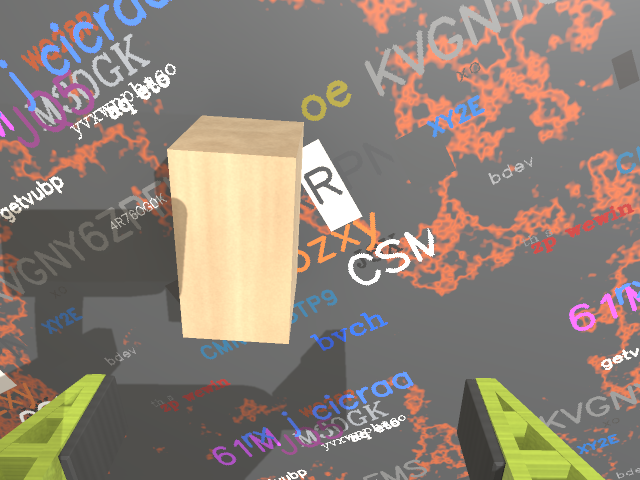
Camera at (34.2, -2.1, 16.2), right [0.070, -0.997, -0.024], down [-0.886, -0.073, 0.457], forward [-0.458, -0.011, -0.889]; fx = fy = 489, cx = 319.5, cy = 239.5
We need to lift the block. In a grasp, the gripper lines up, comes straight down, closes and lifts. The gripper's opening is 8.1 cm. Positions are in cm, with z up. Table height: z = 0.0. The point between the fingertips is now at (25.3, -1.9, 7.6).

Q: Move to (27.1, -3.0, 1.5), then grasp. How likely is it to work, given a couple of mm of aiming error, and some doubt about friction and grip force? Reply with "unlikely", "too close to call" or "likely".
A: unlikely
